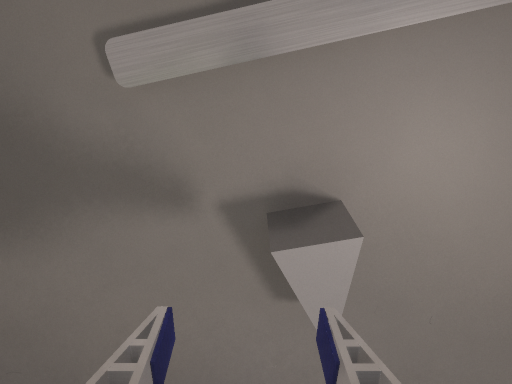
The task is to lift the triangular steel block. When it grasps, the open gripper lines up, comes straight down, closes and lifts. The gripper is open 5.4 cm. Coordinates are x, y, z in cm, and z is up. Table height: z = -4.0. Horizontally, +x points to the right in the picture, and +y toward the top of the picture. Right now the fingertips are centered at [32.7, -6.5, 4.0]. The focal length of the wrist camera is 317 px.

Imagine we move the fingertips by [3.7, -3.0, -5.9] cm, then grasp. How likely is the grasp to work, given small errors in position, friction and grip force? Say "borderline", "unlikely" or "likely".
likely
